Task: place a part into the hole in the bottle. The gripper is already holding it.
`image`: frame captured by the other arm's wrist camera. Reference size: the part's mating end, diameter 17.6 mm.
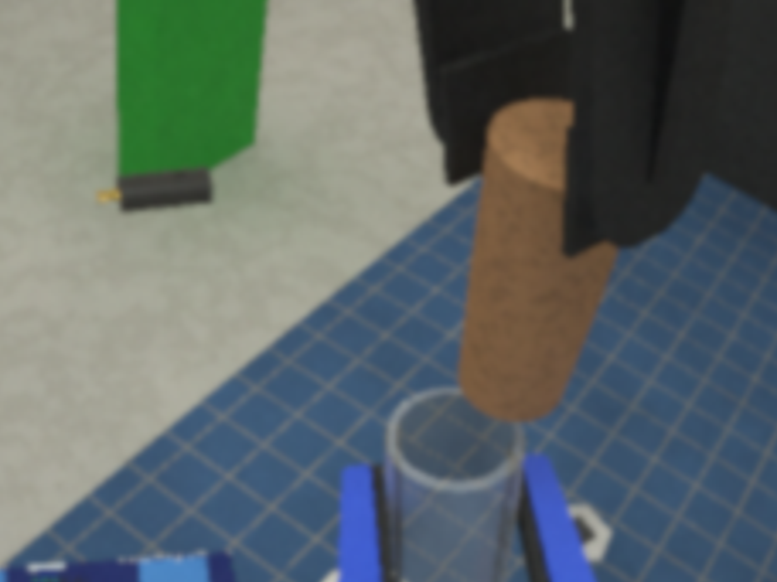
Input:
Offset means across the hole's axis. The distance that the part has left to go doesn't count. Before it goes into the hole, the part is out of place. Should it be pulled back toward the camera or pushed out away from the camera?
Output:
Pulled back
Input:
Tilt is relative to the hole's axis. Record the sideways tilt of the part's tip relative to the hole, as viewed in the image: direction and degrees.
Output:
Left, 6°
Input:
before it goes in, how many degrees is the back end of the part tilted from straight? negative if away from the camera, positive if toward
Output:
+4°
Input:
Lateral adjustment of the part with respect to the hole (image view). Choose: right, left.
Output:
Left
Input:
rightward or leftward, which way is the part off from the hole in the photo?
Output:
rightward
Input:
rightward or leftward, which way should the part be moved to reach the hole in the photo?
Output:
leftward
